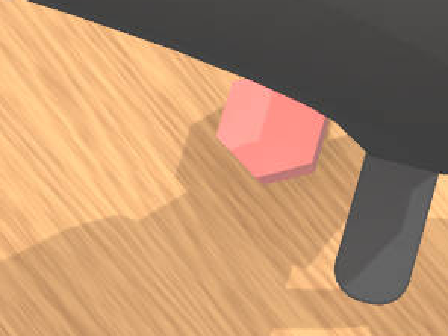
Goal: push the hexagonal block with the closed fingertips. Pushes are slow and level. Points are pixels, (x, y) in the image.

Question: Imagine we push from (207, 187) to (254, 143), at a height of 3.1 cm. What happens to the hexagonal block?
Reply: It slides along with almost no turn.
